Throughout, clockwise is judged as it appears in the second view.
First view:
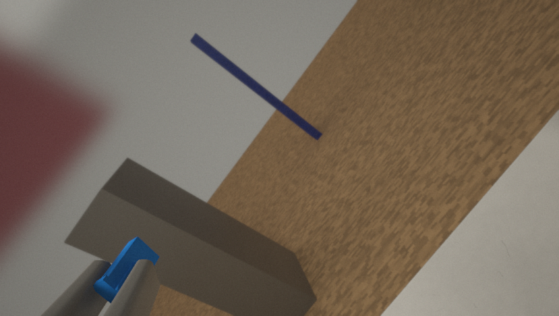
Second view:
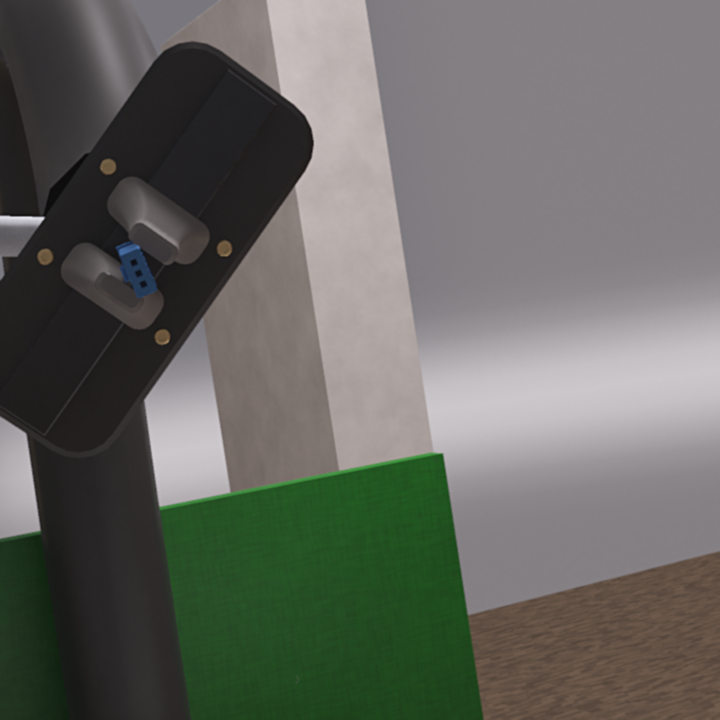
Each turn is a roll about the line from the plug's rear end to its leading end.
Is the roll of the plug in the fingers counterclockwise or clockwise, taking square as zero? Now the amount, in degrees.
31.9 degrees clockwise
